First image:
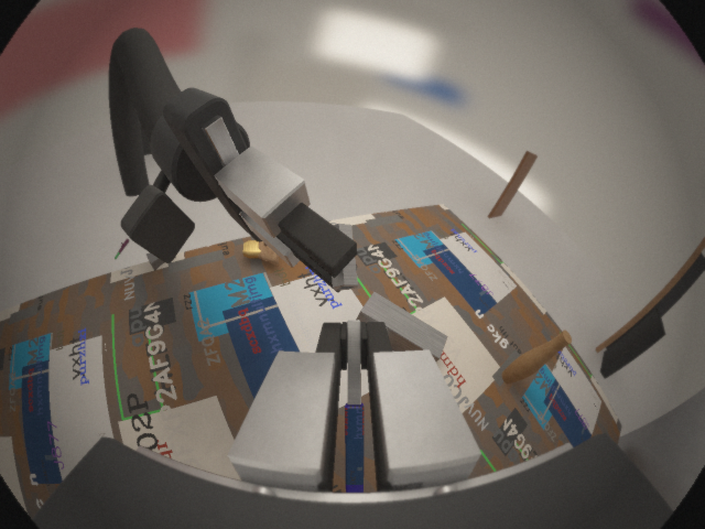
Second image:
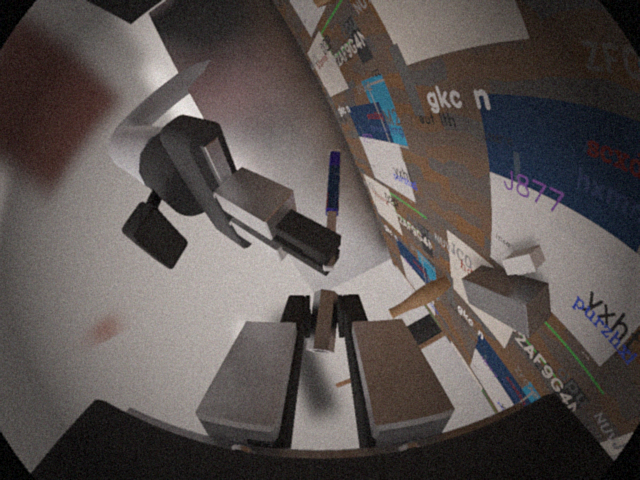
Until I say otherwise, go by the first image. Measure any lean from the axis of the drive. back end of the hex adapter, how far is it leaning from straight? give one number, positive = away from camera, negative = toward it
-2°

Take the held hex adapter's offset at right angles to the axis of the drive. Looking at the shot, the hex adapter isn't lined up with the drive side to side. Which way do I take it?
Right

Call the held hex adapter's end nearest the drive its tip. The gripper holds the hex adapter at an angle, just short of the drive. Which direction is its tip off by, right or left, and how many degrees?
Right, 5 degrees
